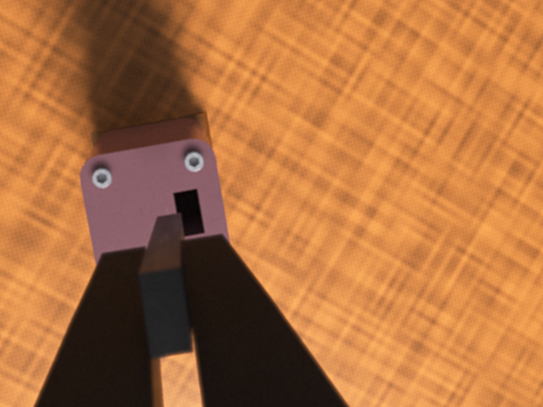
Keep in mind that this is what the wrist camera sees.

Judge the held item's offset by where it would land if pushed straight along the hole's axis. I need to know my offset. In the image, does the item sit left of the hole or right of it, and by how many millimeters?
Left of it, 5 mm
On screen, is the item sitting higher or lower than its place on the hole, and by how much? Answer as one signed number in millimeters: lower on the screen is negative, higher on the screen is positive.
-1 mm
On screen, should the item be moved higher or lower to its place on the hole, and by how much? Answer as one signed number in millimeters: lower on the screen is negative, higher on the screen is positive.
+1 mm
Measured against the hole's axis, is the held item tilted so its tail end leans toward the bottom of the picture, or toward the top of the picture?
up
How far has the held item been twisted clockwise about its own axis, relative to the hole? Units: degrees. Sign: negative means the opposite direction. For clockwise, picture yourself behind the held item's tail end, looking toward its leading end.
1.3
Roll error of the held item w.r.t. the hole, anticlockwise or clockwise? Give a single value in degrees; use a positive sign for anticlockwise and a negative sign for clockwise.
-1.3
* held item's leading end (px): [172, 238]
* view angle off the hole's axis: 13.2°
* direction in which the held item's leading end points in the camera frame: [-0.05, 0.05, 1.00]
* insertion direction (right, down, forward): [-0.08, -0.09, 0.99]
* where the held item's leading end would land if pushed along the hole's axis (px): [170, 216]
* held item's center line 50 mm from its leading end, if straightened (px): [178, 320]
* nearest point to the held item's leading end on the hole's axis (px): [192, 234]
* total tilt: 8.1°
